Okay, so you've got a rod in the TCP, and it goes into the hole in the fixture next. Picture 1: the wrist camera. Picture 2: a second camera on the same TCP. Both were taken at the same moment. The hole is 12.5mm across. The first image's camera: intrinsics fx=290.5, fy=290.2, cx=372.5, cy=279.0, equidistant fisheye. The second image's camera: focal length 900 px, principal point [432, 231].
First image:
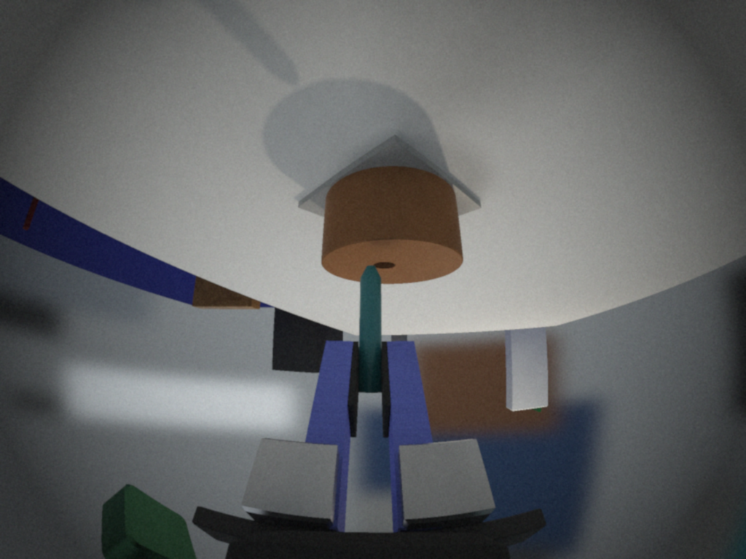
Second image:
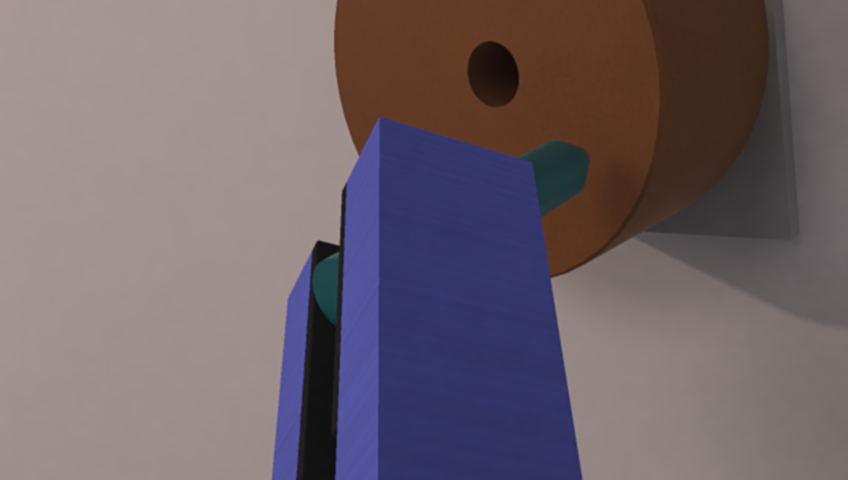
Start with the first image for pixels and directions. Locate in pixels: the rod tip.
[370, 266]
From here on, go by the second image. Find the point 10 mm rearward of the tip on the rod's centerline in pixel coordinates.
[546, 177]
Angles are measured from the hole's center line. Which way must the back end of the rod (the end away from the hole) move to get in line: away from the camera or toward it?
Away from the camera
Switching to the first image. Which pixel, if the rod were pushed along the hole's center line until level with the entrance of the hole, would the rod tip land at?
[371, 248]
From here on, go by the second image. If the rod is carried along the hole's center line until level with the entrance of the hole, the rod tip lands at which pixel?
[609, 145]
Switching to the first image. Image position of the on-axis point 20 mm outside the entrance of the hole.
[384, 300]
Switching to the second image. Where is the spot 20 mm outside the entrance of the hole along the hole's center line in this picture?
[419, 95]
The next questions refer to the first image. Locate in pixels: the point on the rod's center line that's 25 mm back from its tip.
[370, 319]
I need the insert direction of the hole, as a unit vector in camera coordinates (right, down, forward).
[0.00, -0.96, 0.26]
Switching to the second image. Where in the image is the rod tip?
[578, 158]
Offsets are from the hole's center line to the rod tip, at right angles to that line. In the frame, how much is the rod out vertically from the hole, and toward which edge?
18.8 mm, toward the bottom edge
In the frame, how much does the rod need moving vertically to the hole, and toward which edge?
18.8 mm, toward the top edge
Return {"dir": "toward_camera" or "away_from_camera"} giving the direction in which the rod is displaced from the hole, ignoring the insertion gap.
{"dir": "toward_camera"}
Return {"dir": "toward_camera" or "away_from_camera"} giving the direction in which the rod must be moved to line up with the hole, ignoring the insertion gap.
{"dir": "away_from_camera"}
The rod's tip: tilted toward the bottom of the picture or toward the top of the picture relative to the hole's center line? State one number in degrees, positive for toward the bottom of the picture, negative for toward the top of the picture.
-4
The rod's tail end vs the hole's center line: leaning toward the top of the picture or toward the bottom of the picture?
down
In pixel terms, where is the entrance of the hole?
[492, 74]
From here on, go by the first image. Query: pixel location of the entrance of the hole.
[384, 265]
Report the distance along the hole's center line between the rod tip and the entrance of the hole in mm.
9.4 mm
